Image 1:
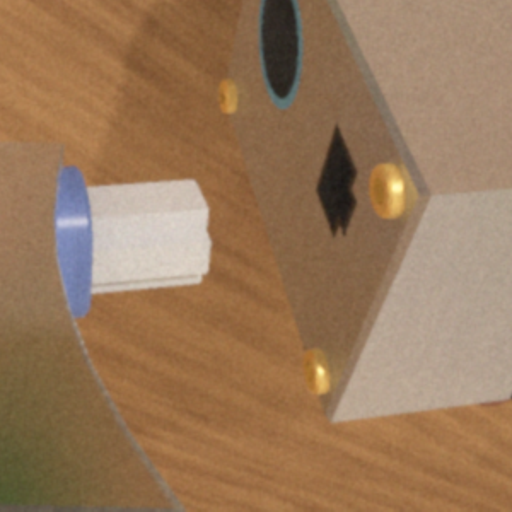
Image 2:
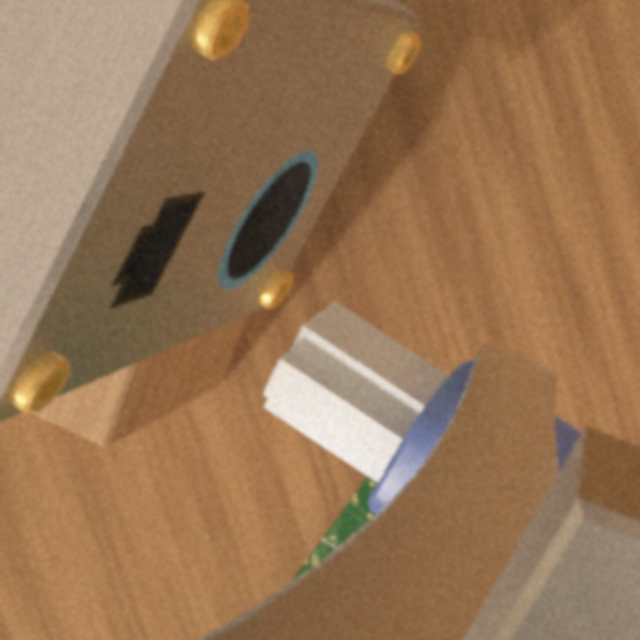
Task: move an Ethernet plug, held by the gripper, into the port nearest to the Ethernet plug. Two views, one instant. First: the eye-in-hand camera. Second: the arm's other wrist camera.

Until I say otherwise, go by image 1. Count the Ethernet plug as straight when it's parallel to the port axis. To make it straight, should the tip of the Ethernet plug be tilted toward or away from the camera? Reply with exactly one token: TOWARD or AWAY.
TOWARD

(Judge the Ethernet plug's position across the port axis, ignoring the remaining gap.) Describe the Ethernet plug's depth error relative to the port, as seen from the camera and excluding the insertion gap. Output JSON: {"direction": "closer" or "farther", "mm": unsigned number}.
{"direction": "closer", "mm": 3}

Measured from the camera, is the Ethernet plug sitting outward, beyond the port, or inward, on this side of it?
Inward

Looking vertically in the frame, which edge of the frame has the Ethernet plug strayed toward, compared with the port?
The bottom edge
